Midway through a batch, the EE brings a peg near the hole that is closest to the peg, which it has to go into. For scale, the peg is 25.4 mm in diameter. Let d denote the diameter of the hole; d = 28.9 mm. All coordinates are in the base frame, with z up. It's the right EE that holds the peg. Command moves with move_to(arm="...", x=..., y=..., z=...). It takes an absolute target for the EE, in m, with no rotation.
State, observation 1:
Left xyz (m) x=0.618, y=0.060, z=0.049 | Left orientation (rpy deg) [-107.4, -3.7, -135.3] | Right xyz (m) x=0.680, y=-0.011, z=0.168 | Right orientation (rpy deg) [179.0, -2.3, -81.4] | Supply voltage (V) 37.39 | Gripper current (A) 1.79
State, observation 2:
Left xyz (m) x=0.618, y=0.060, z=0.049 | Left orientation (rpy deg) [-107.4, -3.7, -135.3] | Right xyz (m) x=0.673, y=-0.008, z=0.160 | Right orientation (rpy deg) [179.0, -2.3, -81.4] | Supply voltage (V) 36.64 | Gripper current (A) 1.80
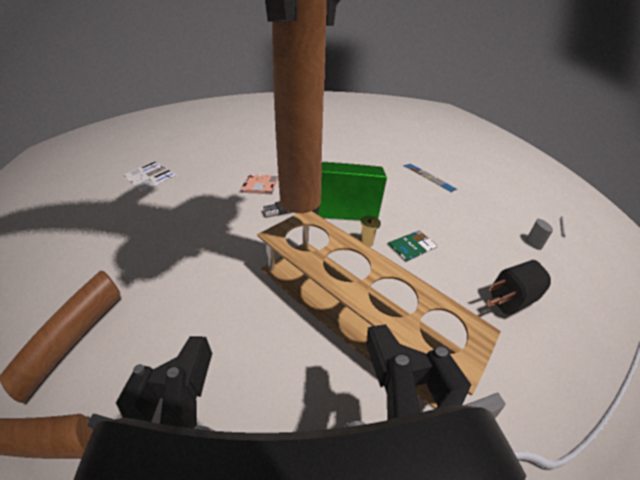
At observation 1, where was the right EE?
x=0.680, y=-0.011, z=0.168
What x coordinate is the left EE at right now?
0.618 m
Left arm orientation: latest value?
[-107.4, -3.7, -135.3]
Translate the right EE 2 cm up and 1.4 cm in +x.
move_to(arm="right", x=0.687, y=-0.008, z=0.180)
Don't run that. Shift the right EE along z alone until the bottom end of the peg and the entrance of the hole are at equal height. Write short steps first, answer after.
Now at x=0.673, y=-0.008, z=0.160
Move by x=0.000, y=0.000, z=-0.021
x: 0.673 + 0.000 = 0.673
y: -0.008 + 0.000 = -0.008
z: 0.160 - 0.021 = 0.139
Final answer: move_to(arm="right", x=0.673, y=-0.008, z=0.139)
